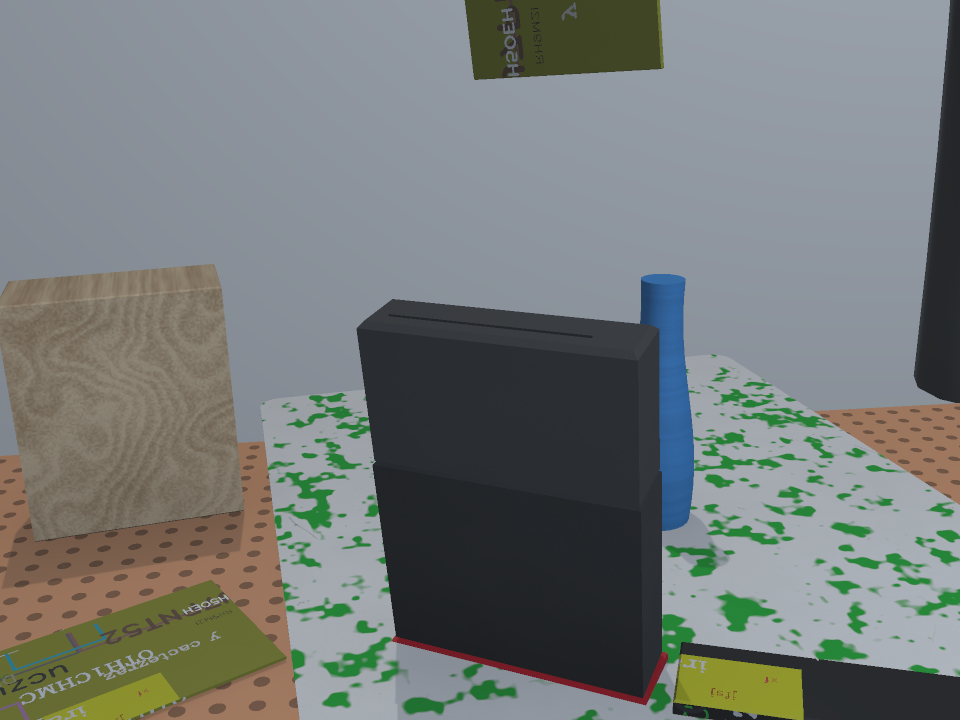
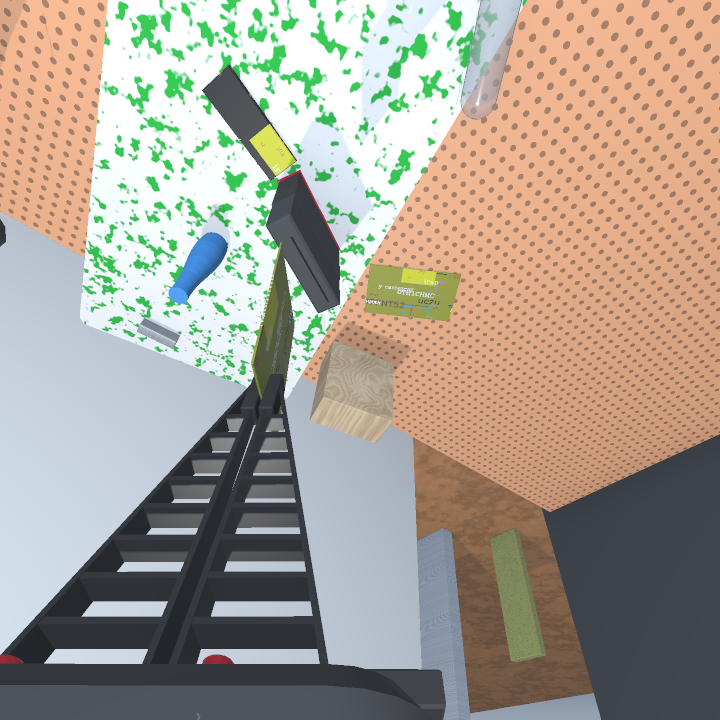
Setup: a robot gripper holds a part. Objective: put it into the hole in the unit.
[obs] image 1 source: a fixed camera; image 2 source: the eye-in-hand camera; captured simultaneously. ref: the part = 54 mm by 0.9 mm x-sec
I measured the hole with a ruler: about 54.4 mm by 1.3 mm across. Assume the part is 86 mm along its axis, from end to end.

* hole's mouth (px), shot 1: [485, 325]
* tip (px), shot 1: [560, 74]
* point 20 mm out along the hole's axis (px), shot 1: [479, 247]
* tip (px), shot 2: [288, 287]
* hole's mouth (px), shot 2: [311, 271]
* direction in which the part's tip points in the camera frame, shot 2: [-0.01, -0.70, 0.71]
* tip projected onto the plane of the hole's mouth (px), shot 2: [295, 243]
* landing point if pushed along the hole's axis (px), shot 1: [571, 334]
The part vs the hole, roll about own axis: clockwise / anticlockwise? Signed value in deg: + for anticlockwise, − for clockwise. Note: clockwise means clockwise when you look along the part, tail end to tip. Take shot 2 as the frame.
-23
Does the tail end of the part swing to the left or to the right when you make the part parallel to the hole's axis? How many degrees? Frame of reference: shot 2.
right, 1°
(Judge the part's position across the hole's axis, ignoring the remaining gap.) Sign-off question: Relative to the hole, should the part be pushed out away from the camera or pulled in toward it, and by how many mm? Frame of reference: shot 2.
Out away from the camera, 18 mm
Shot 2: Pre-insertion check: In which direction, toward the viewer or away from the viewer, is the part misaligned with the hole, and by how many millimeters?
Toward the viewer, 18 mm
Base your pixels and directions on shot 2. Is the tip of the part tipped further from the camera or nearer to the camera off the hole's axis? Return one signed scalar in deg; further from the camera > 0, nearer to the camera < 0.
-7
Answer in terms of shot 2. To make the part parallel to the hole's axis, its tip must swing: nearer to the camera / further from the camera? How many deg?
further, 7°
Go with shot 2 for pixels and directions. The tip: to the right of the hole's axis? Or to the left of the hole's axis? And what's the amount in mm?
left, 13 mm
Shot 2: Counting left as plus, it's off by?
13 mm
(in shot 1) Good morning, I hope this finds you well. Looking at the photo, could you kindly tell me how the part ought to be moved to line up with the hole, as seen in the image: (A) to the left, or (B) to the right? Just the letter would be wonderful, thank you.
A
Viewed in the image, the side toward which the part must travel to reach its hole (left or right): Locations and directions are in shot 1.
Left
